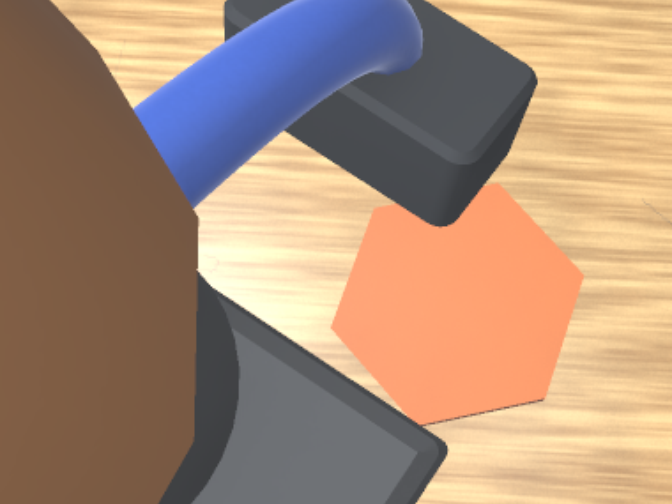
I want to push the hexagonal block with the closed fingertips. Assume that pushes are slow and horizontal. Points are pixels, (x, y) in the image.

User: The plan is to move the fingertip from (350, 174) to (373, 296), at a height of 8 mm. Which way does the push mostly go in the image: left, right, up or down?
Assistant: down

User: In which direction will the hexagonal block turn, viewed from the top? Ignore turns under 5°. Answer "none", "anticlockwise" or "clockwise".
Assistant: anticlockwise
